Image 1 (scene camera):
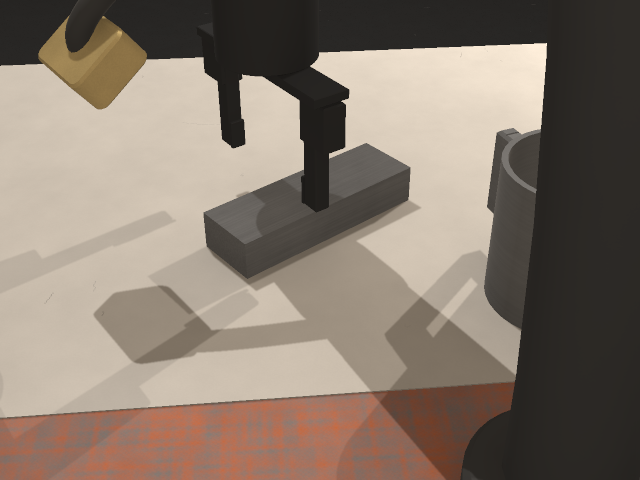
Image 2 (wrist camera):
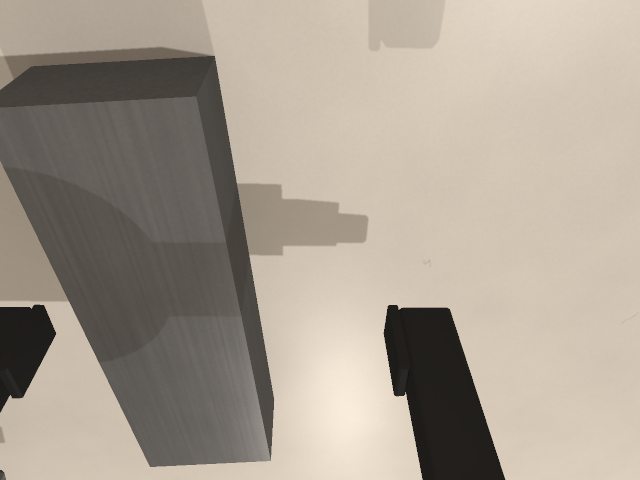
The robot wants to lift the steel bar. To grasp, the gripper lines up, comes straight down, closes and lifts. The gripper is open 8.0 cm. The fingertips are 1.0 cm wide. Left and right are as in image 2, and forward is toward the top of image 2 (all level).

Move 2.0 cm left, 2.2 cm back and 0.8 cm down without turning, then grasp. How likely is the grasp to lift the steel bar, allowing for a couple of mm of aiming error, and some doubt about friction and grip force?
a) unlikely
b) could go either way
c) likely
a

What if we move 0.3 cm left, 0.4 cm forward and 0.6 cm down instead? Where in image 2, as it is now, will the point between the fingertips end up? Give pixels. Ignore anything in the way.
[207, 290]

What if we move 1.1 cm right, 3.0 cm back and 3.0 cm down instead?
[277, 315]

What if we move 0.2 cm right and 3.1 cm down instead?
[240, 240]

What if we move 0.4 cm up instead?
[218, 329]
